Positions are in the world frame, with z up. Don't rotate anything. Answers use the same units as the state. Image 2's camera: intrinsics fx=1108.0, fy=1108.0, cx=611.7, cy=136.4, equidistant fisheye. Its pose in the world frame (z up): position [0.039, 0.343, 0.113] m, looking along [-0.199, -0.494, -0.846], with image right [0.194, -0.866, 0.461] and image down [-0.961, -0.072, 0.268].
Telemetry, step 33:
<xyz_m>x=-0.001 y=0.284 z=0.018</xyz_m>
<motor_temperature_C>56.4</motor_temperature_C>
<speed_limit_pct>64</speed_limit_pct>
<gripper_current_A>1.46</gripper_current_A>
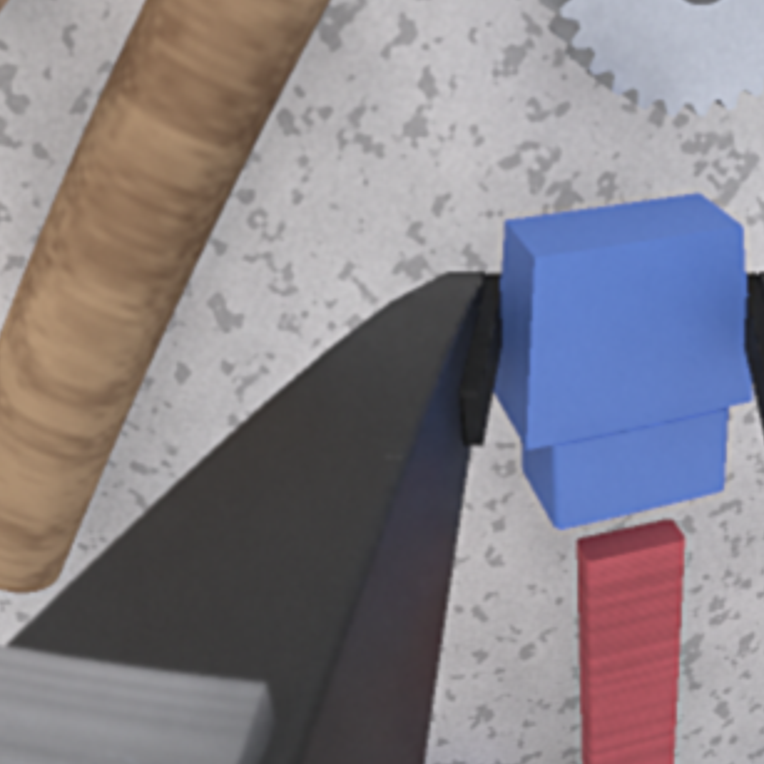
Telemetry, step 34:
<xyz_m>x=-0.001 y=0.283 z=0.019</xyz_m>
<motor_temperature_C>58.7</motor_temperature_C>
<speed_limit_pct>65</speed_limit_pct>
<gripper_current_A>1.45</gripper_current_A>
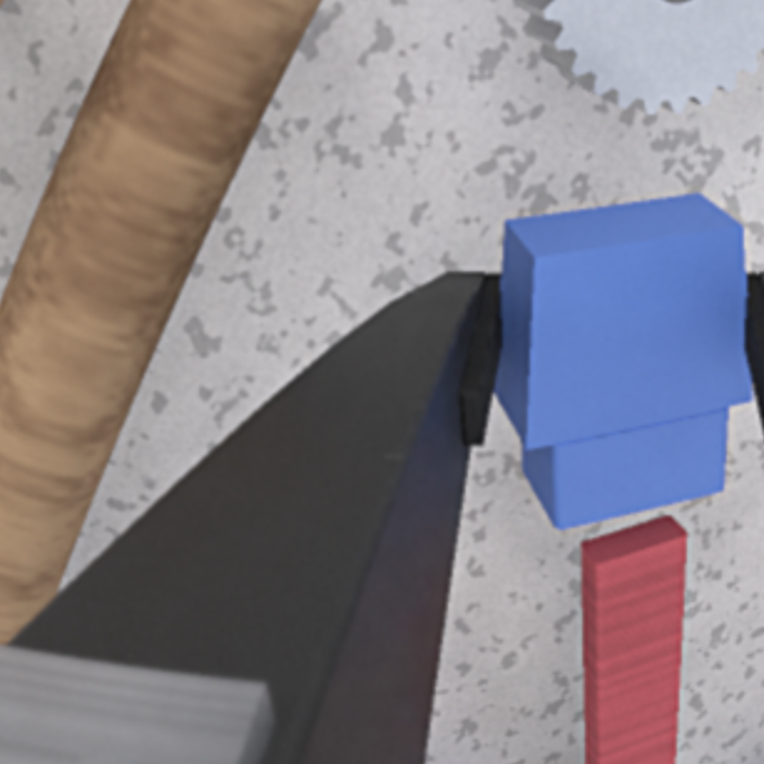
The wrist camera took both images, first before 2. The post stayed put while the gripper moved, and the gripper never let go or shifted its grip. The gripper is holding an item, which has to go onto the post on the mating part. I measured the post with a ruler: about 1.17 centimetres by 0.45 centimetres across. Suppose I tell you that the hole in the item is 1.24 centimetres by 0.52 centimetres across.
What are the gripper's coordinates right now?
x=-0.001 y=0.283 z=0.019

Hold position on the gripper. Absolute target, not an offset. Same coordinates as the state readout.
x=-0.001 y=0.283 z=0.019

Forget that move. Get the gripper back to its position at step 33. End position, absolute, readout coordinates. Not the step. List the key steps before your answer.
Now at x=-0.001 y=0.283 z=0.019
Move by x=0.000 y=0.001 z=-0.001
x: -0.001 + 0.000 = -0.001
y: 0.283 + 0.001 = 0.284
z: 0.019 - 0.001 = 0.018
Final answer: x=-0.001 y=0.284 z=0.018
